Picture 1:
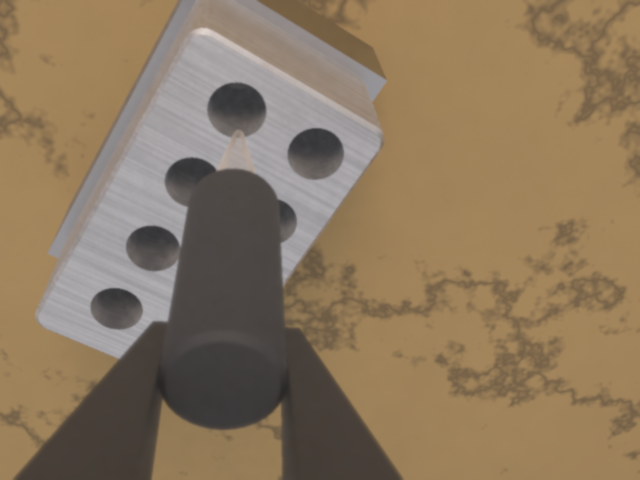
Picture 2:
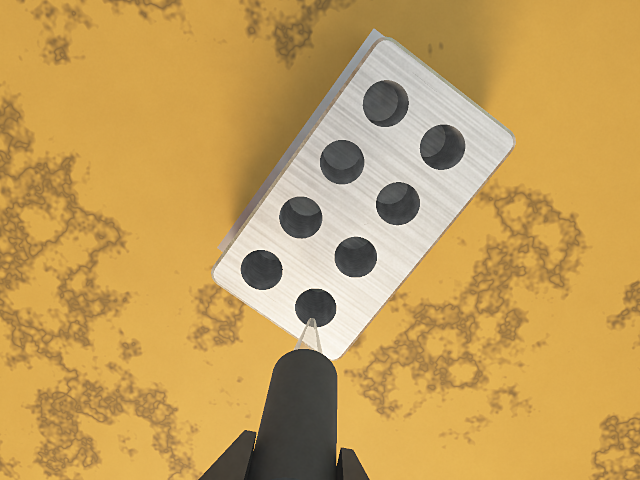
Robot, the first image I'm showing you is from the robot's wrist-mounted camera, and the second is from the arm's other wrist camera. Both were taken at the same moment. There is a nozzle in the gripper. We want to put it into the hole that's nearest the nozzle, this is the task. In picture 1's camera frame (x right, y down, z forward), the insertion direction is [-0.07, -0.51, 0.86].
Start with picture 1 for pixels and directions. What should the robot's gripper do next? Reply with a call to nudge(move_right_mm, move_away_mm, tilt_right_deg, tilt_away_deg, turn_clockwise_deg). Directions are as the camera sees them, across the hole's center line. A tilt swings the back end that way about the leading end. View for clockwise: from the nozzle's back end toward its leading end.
nudge(-0.7, -0.6, 0, 1, 0)
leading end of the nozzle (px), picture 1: (238,134)
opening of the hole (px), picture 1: (236,110)
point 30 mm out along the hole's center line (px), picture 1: (233,163)
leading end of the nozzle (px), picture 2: (311,321)
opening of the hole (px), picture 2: (315,308)
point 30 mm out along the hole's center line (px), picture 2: (311,346)
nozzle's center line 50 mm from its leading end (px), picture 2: (301,407)
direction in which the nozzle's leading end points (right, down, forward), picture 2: [0.04, -0.26, 0.96]
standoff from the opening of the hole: 13 mm
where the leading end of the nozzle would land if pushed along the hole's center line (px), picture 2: (313,306)
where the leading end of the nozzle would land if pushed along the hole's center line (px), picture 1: (239,113)
